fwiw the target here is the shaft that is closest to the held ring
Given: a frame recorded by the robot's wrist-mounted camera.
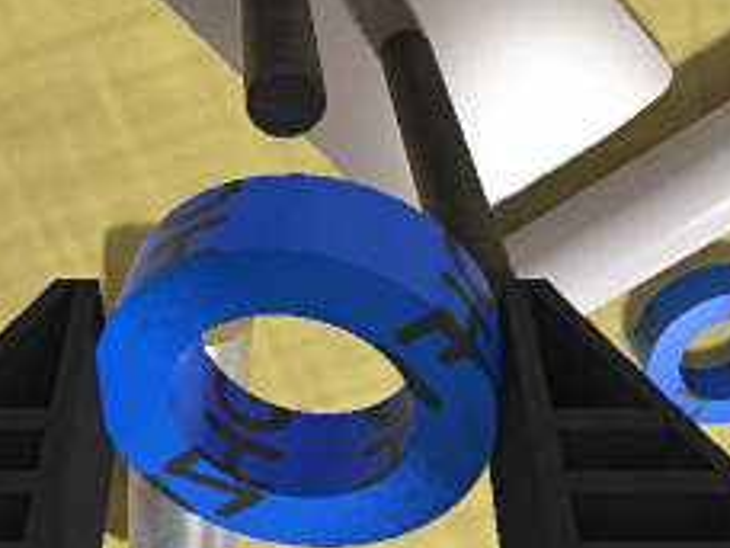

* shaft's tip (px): (286, 104)
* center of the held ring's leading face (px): (310, 328)
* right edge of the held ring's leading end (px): (500, 334)
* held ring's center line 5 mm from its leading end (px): (299, 374)
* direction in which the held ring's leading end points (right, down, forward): [0.15, -0.59, 0.79]
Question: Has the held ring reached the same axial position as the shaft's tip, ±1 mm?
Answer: no
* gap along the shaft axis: 31.6 mm
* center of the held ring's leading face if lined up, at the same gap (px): (308, 298)
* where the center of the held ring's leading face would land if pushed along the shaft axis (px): (287, 130)
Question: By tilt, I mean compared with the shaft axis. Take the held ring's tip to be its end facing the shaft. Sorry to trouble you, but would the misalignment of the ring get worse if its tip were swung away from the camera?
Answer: No
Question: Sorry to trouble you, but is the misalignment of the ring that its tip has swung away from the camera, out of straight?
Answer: No
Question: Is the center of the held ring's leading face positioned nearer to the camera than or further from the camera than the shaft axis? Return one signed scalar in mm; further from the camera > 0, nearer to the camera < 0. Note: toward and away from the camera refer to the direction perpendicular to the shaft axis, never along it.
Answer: 2.7
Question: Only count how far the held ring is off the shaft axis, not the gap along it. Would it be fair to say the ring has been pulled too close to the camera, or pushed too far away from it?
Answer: pushed
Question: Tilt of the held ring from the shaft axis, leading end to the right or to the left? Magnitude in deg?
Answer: right, 13°
